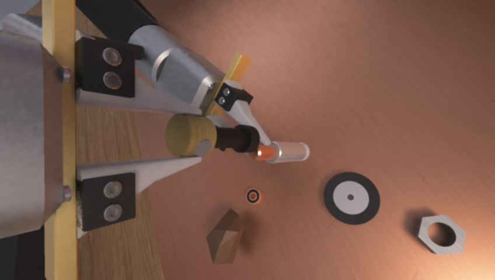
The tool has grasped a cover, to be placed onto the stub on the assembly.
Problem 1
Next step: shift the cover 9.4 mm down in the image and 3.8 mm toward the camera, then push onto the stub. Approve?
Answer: Yes. It's already straight, so go ahead.
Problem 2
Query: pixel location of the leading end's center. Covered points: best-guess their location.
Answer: x=249, y=139
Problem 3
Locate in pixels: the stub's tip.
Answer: x=253, y=152
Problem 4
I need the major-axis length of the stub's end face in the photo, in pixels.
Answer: 12 px
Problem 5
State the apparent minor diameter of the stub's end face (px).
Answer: 10 px
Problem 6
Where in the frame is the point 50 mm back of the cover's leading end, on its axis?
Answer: x=193, y=135
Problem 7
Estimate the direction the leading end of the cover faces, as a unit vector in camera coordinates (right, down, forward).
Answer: [0.62, 0.03, 0.79]
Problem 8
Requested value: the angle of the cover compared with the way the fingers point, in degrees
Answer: 3°
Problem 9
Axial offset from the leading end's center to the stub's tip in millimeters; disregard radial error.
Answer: 0.1 mm
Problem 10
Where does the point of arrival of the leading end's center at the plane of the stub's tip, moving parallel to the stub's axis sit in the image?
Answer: x=249, y=139
